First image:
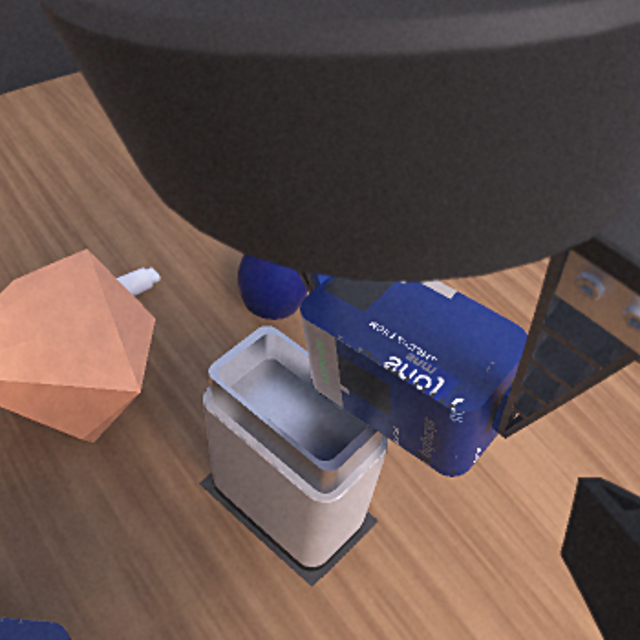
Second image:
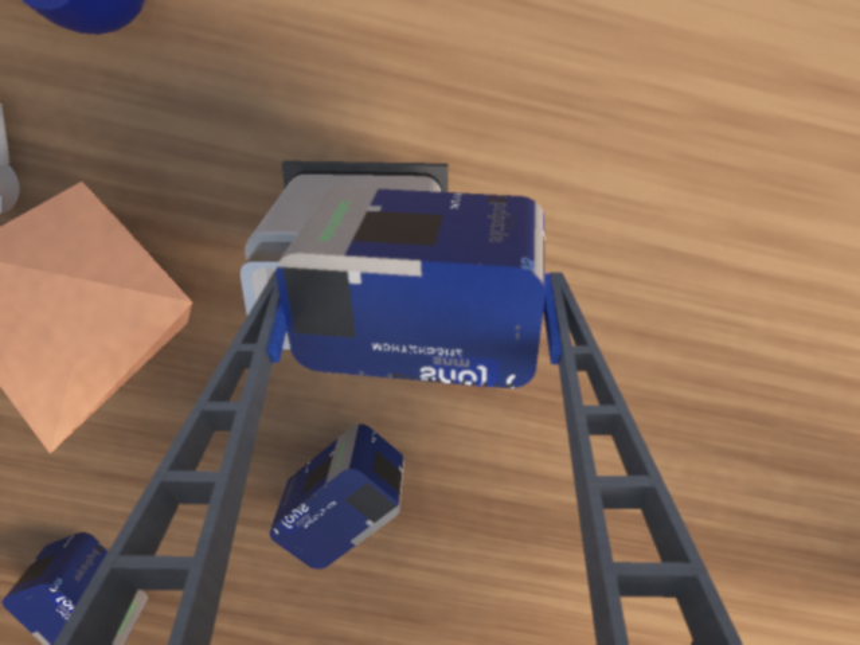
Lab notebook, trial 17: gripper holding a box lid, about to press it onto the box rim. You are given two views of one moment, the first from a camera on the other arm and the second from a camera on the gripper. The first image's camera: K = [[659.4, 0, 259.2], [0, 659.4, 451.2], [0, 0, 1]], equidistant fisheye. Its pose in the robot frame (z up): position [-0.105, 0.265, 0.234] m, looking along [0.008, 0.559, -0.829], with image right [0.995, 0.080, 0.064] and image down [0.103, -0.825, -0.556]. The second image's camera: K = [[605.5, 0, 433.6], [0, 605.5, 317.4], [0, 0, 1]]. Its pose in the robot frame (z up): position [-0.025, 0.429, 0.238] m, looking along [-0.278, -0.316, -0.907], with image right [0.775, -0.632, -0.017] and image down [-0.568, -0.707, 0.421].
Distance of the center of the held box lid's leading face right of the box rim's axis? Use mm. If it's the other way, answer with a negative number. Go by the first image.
34.3
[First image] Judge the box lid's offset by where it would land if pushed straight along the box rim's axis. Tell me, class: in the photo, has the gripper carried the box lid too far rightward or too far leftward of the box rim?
It has carried it too far rightward.
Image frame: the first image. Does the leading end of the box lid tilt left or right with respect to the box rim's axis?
Right
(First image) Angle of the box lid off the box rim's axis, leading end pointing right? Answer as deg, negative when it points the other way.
9
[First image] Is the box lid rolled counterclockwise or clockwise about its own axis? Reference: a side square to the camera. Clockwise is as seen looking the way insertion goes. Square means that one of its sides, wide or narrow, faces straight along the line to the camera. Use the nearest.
Clockwise
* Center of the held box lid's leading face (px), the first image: (410, 394)
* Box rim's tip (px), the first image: (296, 393)
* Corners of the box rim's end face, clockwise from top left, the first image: (202, 371), (267, 321), (392, 416), (330, 476)
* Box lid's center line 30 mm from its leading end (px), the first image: (412, 330)
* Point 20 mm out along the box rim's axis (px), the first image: (299, 352)
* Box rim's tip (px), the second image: (337, 308)
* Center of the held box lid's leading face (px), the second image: (430, 248)
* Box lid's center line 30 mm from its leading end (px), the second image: (411, 315)
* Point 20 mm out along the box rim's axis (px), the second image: (325, 346)
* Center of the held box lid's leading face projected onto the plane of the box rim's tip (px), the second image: (431, 241)
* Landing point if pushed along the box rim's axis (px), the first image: (407, 403)
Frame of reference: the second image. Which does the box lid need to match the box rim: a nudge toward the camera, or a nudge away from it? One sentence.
It needs a nudge away from the camera.
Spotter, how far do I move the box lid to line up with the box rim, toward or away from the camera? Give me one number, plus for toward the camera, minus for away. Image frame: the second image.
-26.8 mm
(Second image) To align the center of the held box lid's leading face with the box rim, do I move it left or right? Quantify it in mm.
Left, 21.9 mm
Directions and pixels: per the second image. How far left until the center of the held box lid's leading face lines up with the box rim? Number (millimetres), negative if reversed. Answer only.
21.9
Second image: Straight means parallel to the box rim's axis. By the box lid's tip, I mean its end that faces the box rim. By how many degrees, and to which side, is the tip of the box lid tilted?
5° to the right
